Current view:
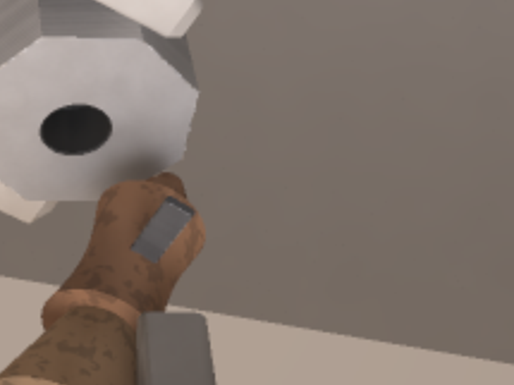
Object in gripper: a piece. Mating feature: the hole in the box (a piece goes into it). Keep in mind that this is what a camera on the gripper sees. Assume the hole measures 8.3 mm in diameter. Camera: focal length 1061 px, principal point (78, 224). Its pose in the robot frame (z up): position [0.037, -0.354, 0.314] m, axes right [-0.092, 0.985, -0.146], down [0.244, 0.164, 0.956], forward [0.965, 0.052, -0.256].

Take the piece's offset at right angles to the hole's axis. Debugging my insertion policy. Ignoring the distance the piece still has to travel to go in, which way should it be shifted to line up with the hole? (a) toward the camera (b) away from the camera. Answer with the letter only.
a

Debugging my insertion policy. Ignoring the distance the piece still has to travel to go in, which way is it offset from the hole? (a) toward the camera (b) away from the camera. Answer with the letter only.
b

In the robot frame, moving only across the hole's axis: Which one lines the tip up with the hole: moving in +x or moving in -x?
-x

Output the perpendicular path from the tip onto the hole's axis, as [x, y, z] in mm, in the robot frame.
[-6.8, -12.6, -0.8]

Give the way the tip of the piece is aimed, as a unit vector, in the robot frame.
[0.45, 0.27, -0.85]

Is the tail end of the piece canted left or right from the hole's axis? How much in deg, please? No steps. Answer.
Left, 24°

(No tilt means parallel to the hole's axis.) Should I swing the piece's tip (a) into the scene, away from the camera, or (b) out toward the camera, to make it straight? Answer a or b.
b
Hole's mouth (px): (76, 130)
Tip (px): (169, 183)
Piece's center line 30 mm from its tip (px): (88, 359)
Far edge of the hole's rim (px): (80, 153)
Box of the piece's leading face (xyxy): [155, 172, 183, 194]
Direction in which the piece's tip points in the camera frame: [0.35, -0.66, 0.67]
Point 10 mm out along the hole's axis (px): (83, 192)
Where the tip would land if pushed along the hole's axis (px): (166, 170)
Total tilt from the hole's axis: 26°
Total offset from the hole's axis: 14 mm
